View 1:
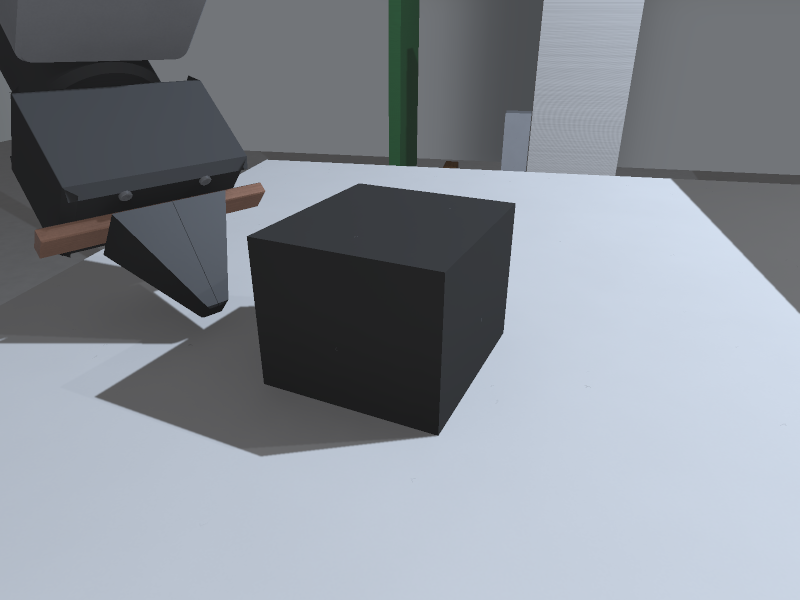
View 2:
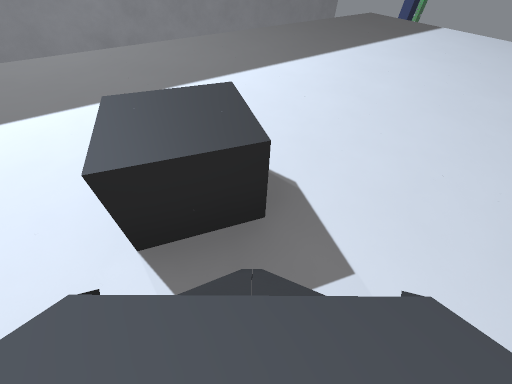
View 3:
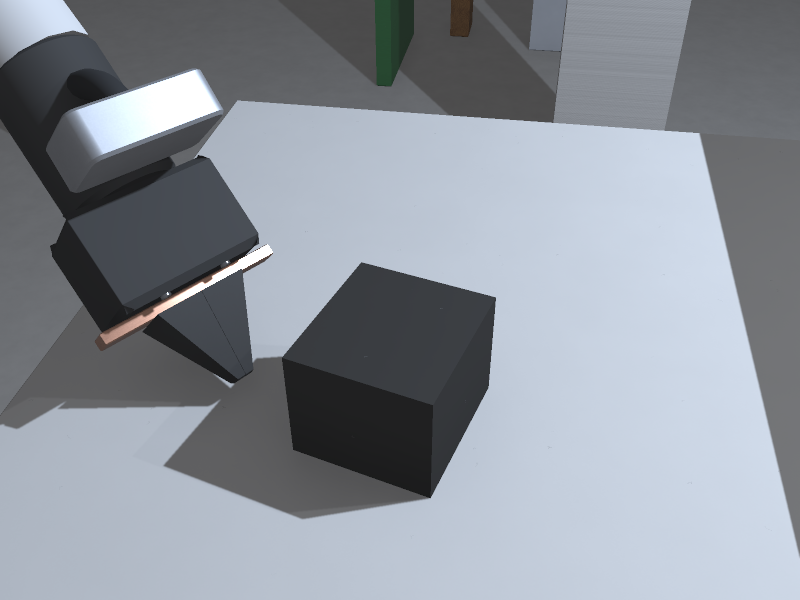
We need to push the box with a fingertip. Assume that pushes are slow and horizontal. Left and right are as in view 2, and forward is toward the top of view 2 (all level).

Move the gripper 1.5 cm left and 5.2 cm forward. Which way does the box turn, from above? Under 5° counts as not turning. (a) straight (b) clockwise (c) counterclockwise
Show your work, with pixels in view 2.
The push goes from [251, 278] to [227, 194].
In view 2, it goes mostly up.
The center of mass is at [187, 160]. Projected to the push's height, it's at [193, 180].
The push's line passes right of the center of mass.
Pushing up, right of the center of mass, turns it counterclockwise.
Answer: c

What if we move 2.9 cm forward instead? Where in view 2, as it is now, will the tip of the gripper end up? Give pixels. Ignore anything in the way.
[252, 226]

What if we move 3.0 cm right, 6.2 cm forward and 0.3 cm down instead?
[299, 188]

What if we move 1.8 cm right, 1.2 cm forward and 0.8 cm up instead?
[291, 246]
